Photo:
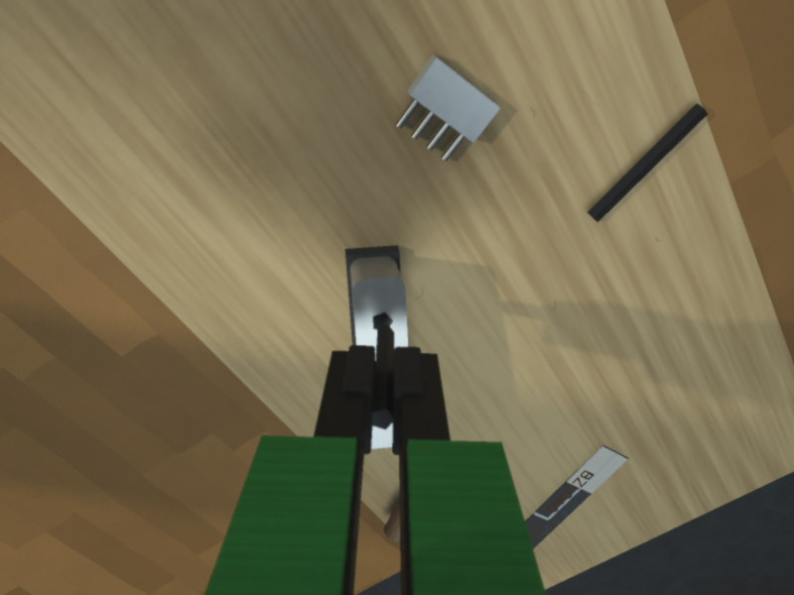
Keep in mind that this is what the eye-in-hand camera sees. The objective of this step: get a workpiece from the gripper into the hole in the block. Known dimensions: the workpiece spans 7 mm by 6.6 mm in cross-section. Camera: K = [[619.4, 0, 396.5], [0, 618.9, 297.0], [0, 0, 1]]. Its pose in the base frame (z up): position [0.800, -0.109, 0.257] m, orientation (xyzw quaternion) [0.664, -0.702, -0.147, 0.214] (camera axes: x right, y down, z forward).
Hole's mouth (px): (382, 322)
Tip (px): (385, 332)
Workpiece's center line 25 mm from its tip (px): (384, 361)
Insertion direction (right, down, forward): [-0.10, -0.29, 0.95]
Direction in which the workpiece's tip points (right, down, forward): [-0.01, -0.35, 0.94]
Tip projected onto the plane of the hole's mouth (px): (382, 322)
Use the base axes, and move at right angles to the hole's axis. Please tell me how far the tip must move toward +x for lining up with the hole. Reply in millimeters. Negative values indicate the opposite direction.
0.0
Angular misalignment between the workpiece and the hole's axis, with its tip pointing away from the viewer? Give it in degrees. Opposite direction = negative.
-2
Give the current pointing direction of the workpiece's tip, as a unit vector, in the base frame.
[-0.16, -0.09, -0.98]
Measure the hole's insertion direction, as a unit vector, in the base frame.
[-0.21, 0.00, -0.98]
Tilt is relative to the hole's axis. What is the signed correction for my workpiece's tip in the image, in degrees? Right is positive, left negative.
-6°
